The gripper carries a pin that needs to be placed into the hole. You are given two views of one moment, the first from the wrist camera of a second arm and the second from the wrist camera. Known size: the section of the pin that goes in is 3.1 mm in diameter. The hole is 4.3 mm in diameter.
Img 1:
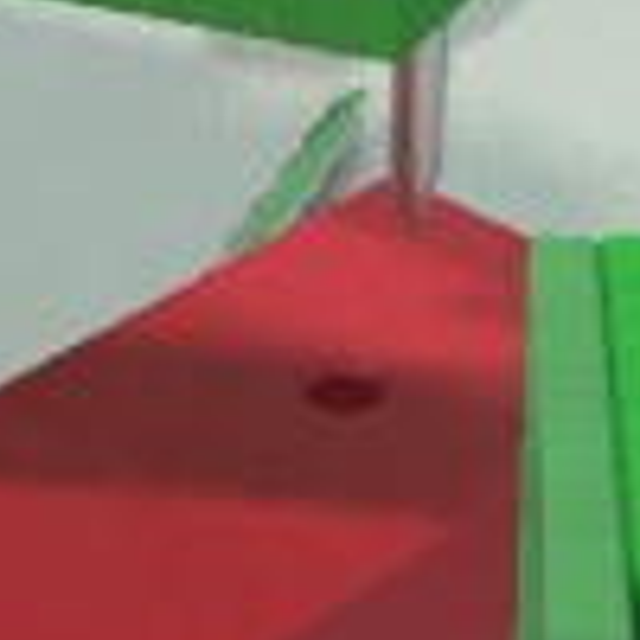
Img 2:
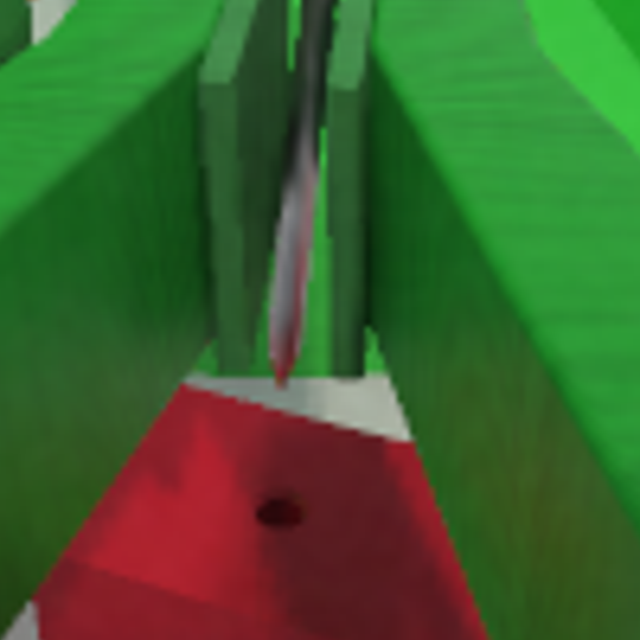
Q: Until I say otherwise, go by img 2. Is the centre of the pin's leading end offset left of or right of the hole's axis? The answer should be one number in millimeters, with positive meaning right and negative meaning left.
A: 0

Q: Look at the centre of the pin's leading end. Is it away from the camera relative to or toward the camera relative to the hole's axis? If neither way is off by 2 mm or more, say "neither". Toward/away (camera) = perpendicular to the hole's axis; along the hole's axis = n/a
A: Away

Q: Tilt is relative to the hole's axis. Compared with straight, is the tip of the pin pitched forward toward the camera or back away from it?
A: The tip is pitched forward toward the camera.

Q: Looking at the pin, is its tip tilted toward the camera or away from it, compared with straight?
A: toward
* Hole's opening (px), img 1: x=343, y=384
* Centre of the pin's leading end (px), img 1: x=412, y=233
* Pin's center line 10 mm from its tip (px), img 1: x=419, y=80
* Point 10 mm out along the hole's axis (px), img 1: x=344, y=231
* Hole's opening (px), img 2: x=279, y=508
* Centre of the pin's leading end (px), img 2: x=280, y=388
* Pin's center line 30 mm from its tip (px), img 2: x=310, y=78
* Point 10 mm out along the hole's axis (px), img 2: x=278, y=423
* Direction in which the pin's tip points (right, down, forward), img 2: [-0.13, 0.94, 0.31]
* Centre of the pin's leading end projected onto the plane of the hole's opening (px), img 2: x=282, y=480
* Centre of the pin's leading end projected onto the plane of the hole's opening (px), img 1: x=408, y=400

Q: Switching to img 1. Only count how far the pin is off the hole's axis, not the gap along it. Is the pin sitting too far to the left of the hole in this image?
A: No

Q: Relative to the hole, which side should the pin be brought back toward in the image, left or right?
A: Left
